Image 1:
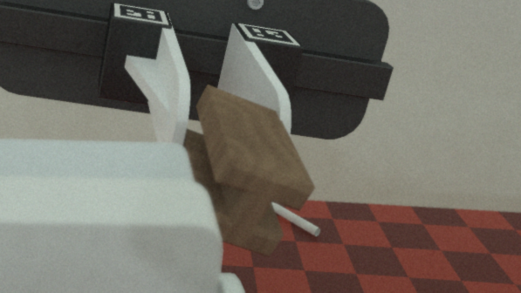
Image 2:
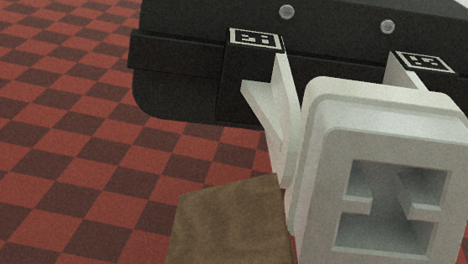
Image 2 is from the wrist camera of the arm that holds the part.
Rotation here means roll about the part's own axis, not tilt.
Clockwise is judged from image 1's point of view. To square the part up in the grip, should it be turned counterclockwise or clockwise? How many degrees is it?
Counterclockwise, 14 degrees
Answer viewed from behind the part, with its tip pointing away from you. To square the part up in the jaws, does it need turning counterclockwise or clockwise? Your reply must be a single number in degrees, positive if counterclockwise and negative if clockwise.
-14
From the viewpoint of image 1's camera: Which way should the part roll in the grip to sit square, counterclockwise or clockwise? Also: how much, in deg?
Counterclockwise, 14 degrees
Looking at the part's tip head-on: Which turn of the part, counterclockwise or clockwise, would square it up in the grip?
Counterclockwise
